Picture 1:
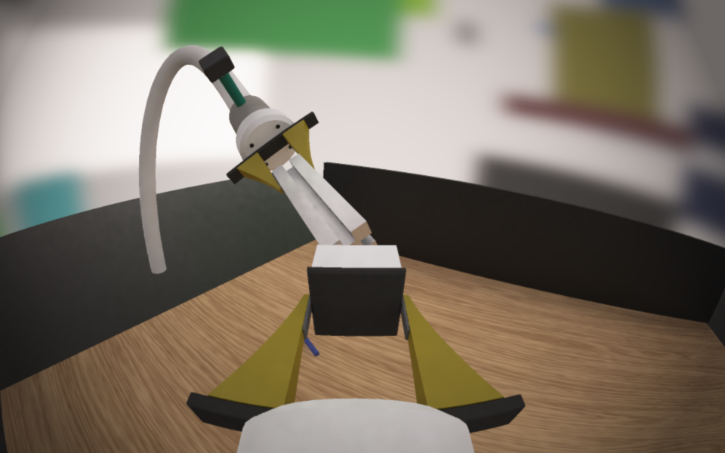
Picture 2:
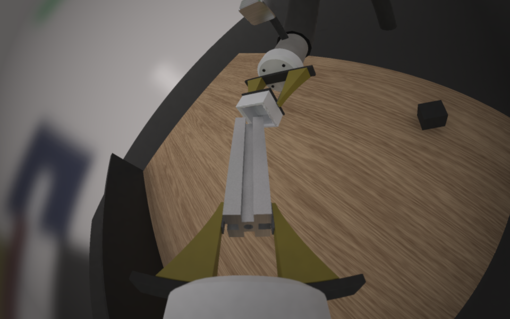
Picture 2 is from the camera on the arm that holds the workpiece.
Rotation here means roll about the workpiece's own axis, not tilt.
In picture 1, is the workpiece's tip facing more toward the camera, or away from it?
Toward
